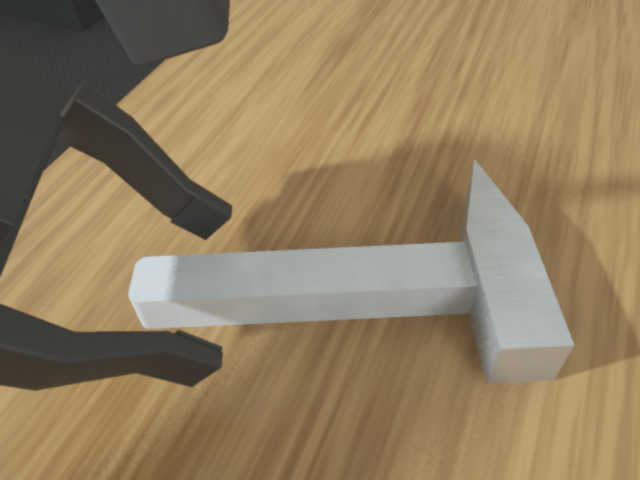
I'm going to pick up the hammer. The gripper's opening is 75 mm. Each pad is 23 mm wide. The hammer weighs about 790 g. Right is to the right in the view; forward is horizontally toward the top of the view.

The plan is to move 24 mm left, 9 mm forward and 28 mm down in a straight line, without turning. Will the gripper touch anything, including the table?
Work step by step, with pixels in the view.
Path of the gripper's tip: (213, 287) to (179, 306)
Height above the table: 27 mm to -1 mm
After 26 mm, a finger hits the table at (185, 243).
Answer: Yes
